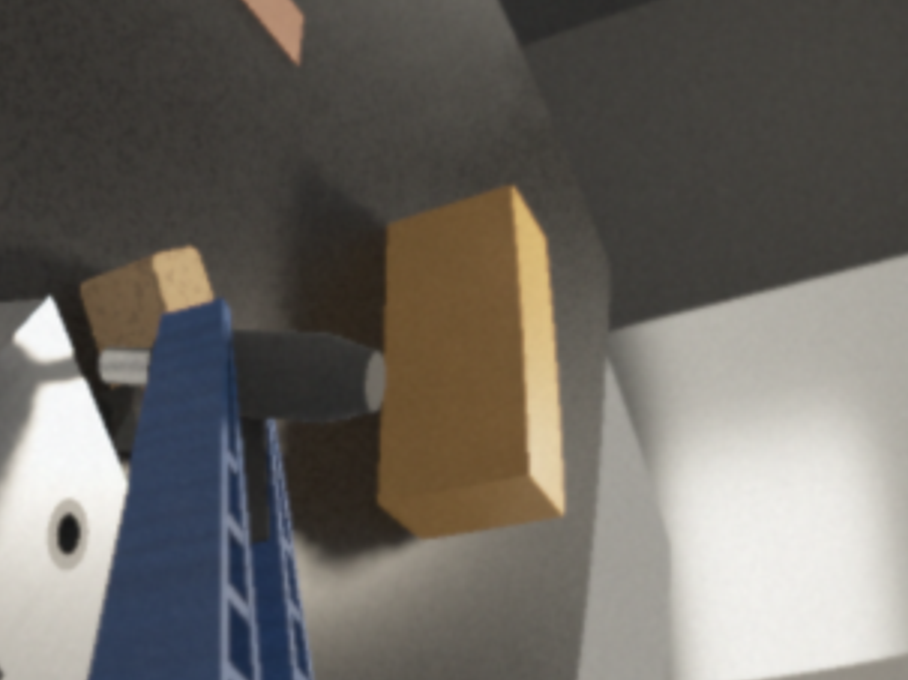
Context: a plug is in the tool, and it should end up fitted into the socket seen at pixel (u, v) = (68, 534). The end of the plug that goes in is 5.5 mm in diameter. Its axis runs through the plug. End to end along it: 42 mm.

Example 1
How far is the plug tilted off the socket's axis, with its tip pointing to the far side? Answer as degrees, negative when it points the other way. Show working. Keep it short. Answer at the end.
If it were straight, the plug would be seen about 57° from end-on
It's seen about 56° from end-on
Its rear end leans 57 - 56 = 1° to the near side, so its tip points to the far side
So: 1

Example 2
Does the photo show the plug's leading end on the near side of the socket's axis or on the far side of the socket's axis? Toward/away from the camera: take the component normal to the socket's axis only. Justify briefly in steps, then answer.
Tip at (105,364), socket at (68,534)
Gap along the axis ≈ 1.3 mm
Pushed straight in, it lands at (98,364)
Its miss has a component of 28.3 px to the far side
Scale that way ≈ 3.81 px/mm
Offset = 28.3 / 3.81 = 7.4 mm
So: far side

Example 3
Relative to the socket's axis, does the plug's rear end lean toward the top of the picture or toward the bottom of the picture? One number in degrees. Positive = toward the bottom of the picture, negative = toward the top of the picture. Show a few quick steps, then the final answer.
Tip at (105,364)
30 mm back along its center line: (290,376)
If it were straight, that would be at (293,357)
The difference has a component of 18.9 px toward the bottom of the picture
At about 7.36 px/mm, that's 18.9 / 7.36 = 2.6 mm
Its rear end leans asin(2.6 / 30) = 5° that way, so its tip points toward the top of the picture
So: 5

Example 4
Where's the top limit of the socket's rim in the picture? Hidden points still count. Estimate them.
(68,512)

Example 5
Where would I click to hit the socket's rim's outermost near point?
(55,535)

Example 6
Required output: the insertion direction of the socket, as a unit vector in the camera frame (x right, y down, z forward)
[-0.89, 0.02, 0.45]

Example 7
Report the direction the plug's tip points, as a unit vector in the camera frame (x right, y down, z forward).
[-0.88, -0.07, 0.47]
